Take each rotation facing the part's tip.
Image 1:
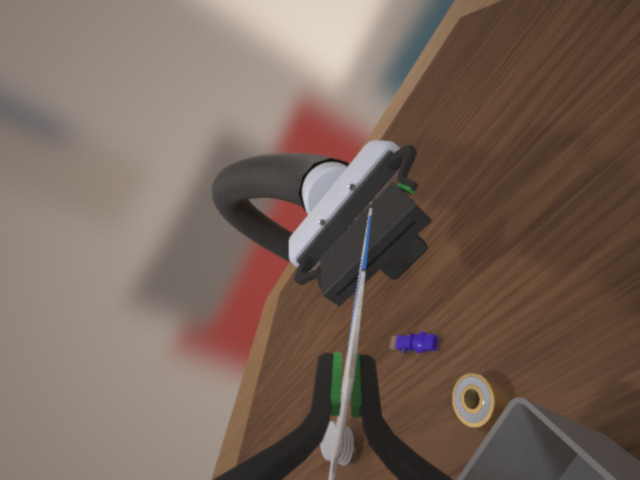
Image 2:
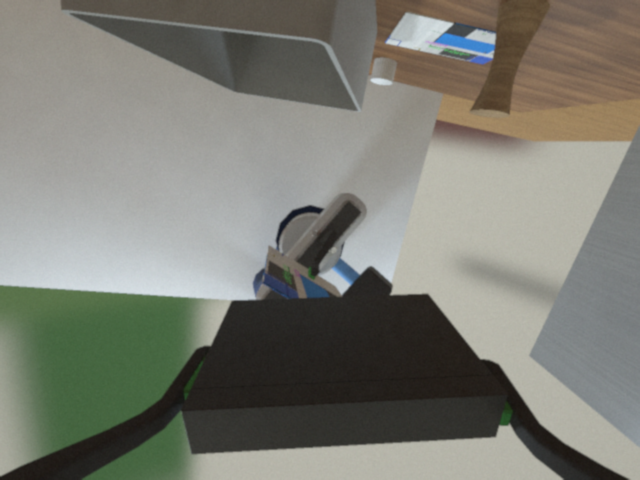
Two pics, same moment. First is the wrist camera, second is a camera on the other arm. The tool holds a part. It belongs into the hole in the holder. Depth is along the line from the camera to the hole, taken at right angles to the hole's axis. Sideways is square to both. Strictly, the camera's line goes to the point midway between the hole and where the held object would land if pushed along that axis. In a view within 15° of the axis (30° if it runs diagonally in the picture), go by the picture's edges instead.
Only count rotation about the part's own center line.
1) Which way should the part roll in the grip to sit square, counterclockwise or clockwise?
clockwise
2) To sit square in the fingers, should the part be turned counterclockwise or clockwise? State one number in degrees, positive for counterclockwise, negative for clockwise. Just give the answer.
-6
